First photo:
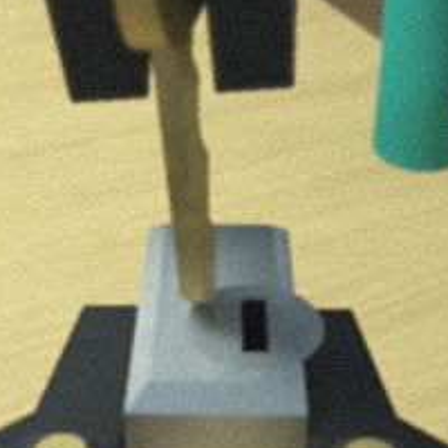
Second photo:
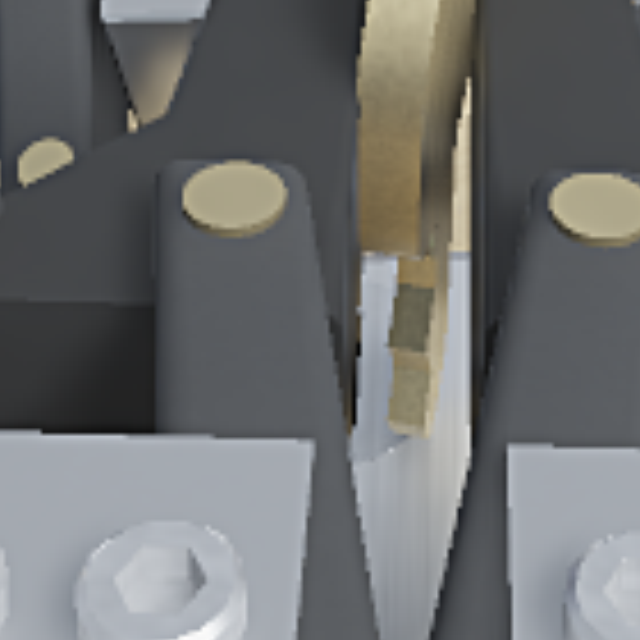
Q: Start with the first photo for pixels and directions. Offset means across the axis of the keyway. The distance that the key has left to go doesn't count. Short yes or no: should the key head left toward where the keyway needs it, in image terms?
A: No

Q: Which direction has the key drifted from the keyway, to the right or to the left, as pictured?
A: It has drifted to the left.

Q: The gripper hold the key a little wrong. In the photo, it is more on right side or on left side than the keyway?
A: Left side

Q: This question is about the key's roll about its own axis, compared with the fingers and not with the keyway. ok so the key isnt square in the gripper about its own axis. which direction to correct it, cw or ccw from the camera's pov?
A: ccw

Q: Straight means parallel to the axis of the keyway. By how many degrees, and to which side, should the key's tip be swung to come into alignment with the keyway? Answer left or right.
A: 5 degrees, left

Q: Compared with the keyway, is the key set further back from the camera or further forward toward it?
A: Further back

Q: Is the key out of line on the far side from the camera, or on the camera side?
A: On the far side from the camera, 4.2 mm.

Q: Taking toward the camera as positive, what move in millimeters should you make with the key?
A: 4.2 mm

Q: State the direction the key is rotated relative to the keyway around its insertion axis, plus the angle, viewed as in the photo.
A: clockwise, 10°
